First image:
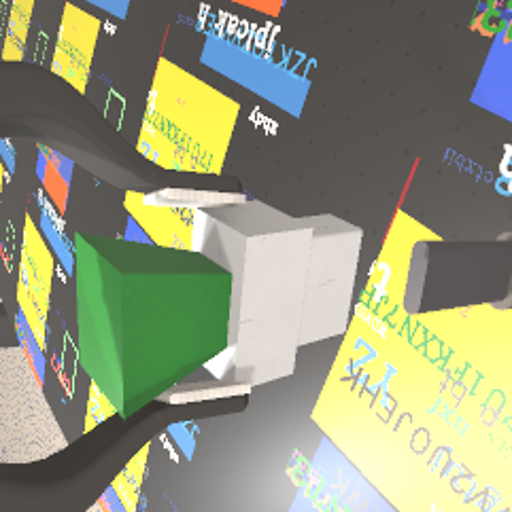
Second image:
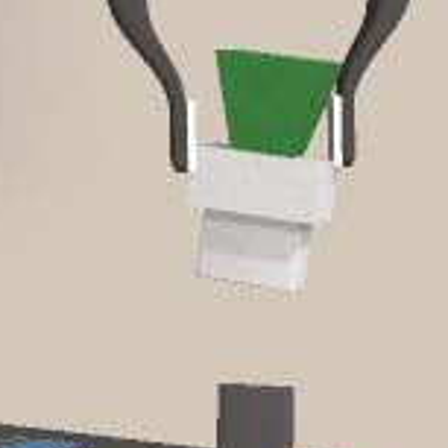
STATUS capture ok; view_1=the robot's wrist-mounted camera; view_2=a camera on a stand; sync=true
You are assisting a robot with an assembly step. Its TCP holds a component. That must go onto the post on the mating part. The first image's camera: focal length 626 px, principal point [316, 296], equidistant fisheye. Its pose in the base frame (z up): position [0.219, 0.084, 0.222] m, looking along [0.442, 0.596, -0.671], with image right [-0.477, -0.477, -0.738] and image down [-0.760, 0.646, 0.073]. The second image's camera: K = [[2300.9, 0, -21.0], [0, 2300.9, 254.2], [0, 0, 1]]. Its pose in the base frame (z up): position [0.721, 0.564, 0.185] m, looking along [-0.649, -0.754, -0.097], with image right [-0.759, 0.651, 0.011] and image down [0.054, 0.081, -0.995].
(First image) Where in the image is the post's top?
[415, 278]
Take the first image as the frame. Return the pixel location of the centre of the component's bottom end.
[337, 273]
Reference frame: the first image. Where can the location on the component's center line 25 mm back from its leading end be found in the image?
[248, 292]
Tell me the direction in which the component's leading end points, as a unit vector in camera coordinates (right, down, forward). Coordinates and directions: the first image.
[0.75, -0.18, 0.63]
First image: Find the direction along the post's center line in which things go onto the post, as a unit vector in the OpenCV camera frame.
[0.74, -0.07, 0.67]
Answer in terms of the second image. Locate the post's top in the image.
[256, 386]
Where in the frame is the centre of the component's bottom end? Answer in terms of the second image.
[249, 282]
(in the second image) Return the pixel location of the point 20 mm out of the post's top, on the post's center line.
[258, 309]
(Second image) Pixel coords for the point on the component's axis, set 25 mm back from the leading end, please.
[262, 185]
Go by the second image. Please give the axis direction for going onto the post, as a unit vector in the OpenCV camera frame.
[-0.01, 1.00, 0.10]
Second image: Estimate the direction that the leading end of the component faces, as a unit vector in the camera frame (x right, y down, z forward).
[-0.12, 0.98, 0.13]
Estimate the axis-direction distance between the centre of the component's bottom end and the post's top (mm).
27.3
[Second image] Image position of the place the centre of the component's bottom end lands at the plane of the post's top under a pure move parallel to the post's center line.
[247, 387]
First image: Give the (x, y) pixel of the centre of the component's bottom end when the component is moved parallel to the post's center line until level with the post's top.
[411, 268]
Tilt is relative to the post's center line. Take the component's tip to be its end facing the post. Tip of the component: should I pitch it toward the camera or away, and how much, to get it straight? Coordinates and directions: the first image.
Away, 2°
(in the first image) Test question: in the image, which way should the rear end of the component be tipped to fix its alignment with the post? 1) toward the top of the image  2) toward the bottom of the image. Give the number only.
1
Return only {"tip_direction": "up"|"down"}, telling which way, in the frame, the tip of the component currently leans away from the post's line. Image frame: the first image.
{"tip_direction": "up"}
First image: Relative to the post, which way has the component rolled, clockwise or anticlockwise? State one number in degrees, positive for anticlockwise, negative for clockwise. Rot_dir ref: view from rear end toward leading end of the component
-7
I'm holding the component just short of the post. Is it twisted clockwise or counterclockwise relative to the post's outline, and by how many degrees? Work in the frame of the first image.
Clockwise, 7 degrees.
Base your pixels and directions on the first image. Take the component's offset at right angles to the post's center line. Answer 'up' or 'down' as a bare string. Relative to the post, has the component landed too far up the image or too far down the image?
up
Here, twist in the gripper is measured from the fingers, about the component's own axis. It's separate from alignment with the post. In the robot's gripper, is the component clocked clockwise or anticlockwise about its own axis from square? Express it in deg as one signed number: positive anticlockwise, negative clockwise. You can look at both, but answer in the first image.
-24
